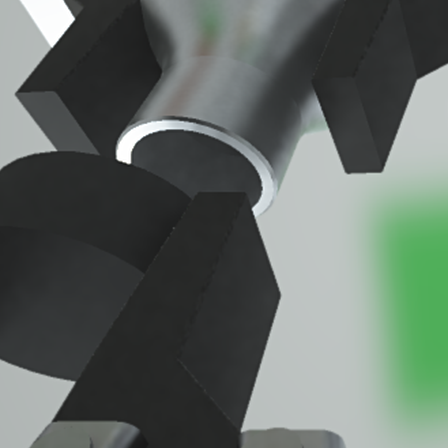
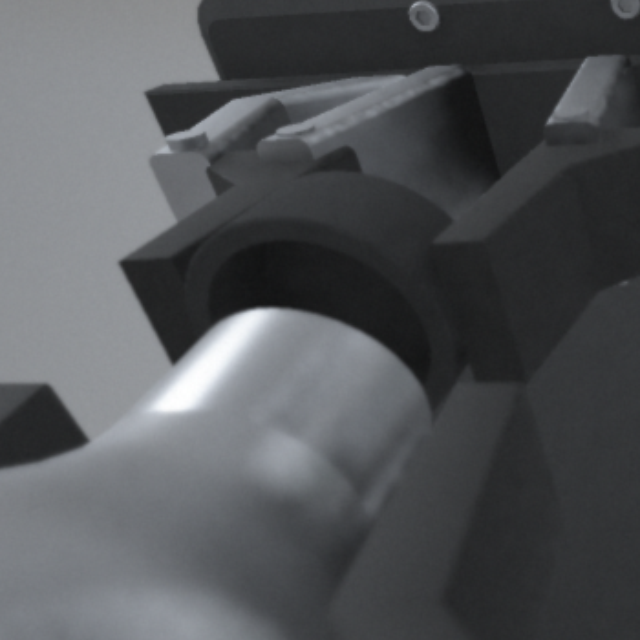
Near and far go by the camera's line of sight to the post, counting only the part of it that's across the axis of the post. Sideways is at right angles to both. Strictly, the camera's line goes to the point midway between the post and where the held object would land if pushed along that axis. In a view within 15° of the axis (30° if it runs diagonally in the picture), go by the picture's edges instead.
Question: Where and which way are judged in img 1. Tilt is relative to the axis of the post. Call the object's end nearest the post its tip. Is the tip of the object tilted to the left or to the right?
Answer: The tip is tilted to the right.
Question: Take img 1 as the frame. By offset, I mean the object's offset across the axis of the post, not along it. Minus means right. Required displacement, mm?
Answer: -5 mm
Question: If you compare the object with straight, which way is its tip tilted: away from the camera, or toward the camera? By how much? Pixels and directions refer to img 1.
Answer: Away from the camera, 3.5 degrees
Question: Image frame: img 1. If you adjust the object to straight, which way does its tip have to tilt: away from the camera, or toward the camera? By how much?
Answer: Toward the camera, 3.5 degrees
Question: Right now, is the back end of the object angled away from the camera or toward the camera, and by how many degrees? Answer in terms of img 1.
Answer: Toward the camera, 3.5 degrees
